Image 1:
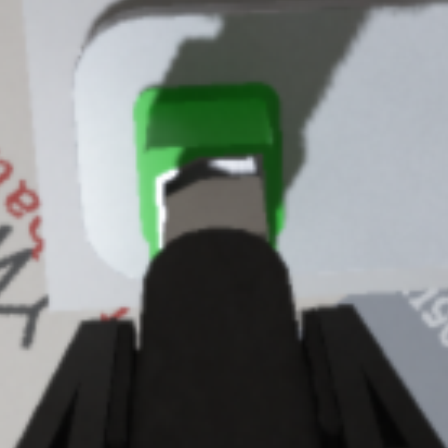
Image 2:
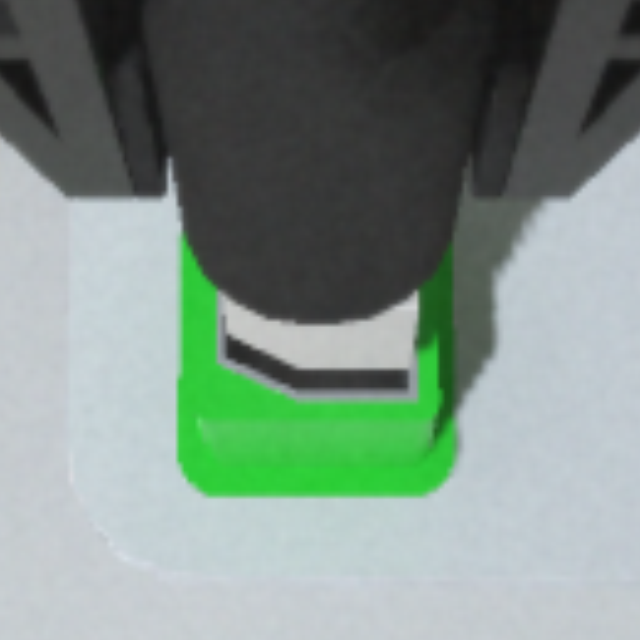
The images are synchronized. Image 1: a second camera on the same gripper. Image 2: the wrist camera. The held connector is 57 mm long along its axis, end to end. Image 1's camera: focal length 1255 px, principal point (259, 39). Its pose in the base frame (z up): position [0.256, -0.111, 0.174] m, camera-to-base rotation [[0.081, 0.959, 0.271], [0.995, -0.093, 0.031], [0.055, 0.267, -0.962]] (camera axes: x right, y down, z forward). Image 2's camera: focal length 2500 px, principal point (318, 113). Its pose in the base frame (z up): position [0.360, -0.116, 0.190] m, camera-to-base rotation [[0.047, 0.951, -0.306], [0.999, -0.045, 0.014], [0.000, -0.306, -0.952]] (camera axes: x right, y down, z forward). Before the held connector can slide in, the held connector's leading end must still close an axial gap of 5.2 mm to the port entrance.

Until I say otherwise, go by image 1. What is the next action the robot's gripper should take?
It's lined up and straight, so slide it straight in.
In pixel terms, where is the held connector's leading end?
(214, 235)
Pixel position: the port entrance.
(212, 218)
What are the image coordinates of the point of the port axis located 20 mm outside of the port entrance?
(215, 293)
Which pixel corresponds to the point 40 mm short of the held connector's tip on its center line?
(223, 419)
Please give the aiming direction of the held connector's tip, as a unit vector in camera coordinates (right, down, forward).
[-0.05, -0.26, 0.96]
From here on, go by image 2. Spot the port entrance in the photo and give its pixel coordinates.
(316, 278)
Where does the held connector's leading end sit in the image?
(318, 257)
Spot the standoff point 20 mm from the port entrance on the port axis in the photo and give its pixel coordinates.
(316, 196)
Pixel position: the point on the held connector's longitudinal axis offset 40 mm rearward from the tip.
(318, 49)
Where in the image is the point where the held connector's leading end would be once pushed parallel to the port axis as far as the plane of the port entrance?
(318, 277)
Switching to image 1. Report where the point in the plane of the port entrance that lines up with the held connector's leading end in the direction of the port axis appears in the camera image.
(213, 218)
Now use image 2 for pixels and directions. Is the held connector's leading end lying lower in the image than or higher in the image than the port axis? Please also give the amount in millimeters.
Higher, 0.1 mm
